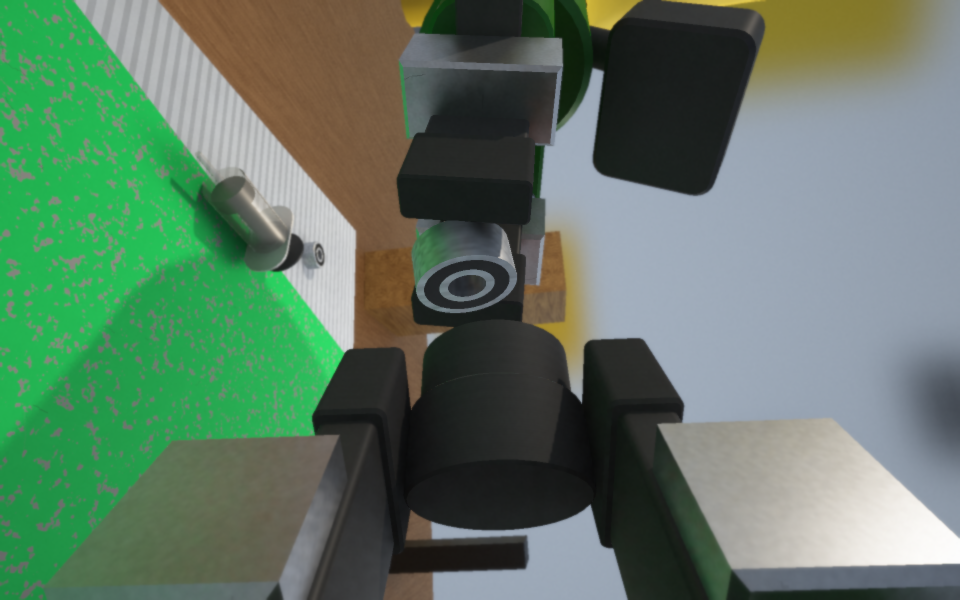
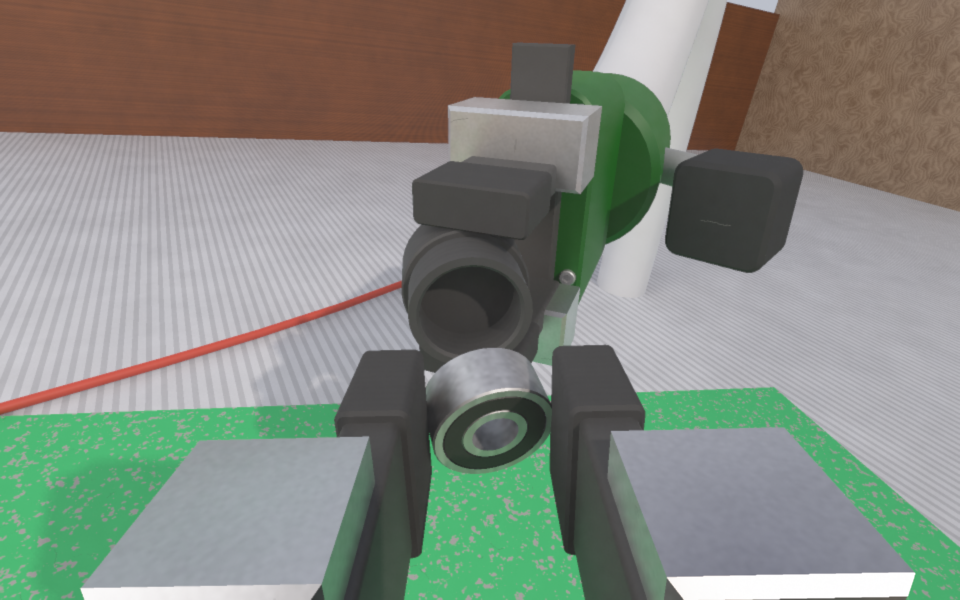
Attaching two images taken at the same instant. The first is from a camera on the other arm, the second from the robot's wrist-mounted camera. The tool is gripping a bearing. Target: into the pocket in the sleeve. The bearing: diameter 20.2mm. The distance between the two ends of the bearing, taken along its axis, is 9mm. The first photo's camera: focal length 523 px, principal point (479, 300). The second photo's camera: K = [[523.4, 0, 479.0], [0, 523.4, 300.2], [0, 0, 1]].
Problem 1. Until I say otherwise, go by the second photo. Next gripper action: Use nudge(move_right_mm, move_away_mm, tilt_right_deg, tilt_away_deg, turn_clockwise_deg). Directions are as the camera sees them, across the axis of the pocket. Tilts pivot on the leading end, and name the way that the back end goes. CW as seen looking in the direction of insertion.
nudge(1.0, -4.7, -7, -10, 0)

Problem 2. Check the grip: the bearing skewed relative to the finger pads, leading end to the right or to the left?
left
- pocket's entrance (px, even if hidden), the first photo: (494, 363)
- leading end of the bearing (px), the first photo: (467, 286)
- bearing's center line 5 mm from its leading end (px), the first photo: (463, 265)
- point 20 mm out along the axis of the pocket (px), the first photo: (491, 279)
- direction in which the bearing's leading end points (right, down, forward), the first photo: [0.17, 0.84, -0.52]
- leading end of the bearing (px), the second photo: (480, 392)
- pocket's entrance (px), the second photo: (471, 314)
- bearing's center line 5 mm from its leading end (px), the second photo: (488, 414)
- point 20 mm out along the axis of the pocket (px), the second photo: (482, 374)
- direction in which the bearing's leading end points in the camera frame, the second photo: [-0.26, -0.59, 0.77]
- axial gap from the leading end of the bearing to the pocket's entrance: 19 mm
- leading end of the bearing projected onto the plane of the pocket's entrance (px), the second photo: (470, 335)
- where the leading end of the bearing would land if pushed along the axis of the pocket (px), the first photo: (467, 364)
